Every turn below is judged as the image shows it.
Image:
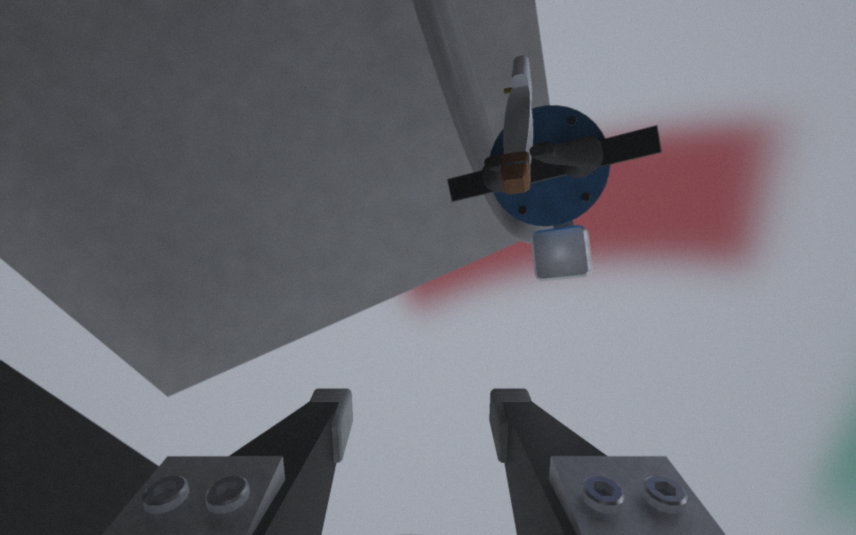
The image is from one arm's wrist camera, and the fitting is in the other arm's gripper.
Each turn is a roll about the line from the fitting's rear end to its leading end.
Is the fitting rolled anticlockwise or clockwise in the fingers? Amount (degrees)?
clockwise, 7°
